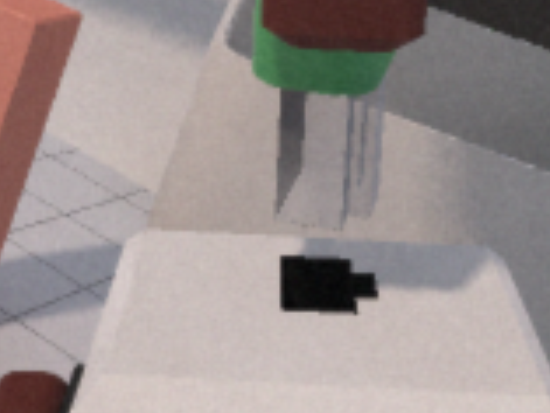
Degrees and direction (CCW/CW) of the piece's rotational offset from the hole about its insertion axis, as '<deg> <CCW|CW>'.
14 CW

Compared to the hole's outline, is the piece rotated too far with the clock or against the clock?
with

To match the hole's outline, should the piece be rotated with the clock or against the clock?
against

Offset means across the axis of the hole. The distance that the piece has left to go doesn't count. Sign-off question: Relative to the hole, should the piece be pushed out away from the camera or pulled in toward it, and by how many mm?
In toward the camera, 4 mm

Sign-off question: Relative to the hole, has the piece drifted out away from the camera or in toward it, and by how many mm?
Out away from the camera, 4 mm

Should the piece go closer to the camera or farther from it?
Closer

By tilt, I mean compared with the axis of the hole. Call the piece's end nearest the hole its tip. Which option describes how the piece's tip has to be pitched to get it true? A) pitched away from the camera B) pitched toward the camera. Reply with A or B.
B

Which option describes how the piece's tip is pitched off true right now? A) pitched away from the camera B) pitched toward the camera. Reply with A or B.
A

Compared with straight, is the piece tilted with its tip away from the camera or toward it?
It's tilted with its tip away from the camera.
